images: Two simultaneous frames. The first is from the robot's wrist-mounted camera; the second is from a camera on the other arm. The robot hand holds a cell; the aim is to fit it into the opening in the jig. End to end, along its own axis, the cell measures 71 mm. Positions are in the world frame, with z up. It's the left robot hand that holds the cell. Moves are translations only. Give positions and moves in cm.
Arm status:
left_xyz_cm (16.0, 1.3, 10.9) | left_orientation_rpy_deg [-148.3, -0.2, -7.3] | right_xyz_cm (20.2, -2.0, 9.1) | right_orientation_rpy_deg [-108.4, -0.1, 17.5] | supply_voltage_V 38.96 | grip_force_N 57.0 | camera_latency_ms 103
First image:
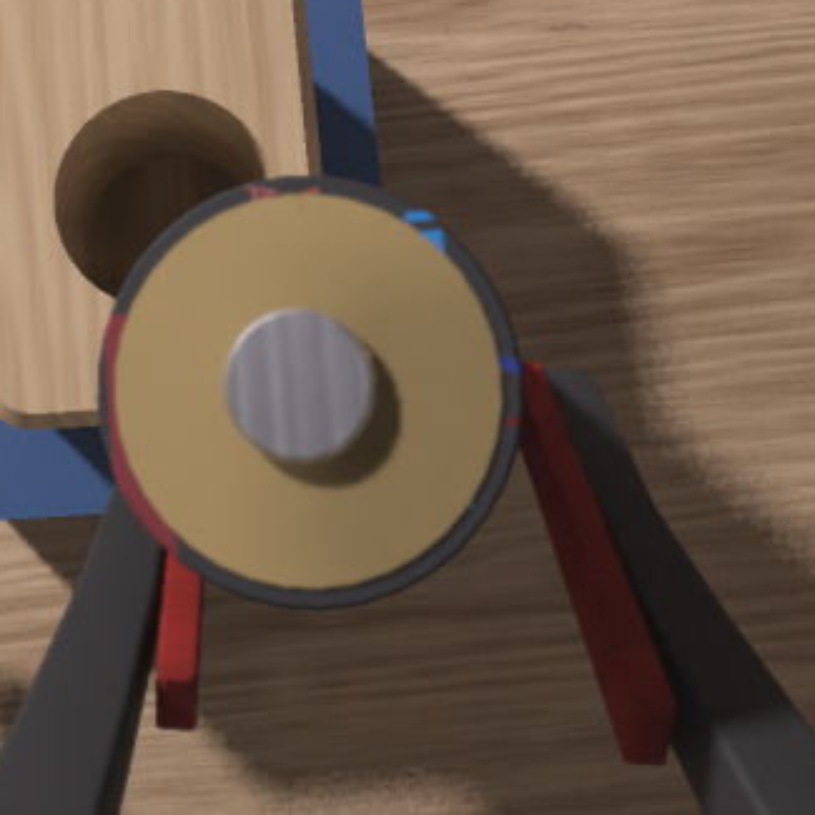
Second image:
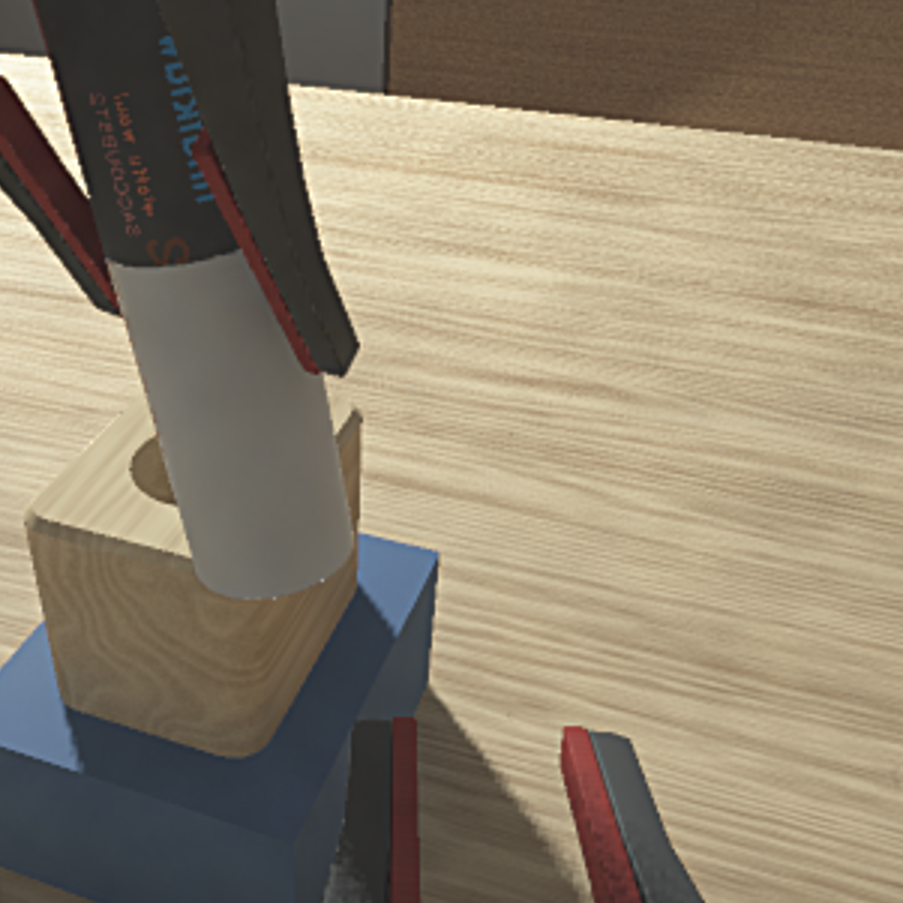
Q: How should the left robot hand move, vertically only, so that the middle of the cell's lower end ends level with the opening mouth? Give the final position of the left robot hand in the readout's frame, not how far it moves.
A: (16.0, 1.3, 10.3)
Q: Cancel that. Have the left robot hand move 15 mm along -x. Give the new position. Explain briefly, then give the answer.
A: Now at (16.0, 1.3, 10.9)
Move by (-1.5, 0.0, 0.0)
x: 16.0 - 1.5 = 14.5
y: 1.3 + 0.0 = 1.3
z: 10.9 + 0.0 = 10.9
=> (14.5, 1.3, 10.9)
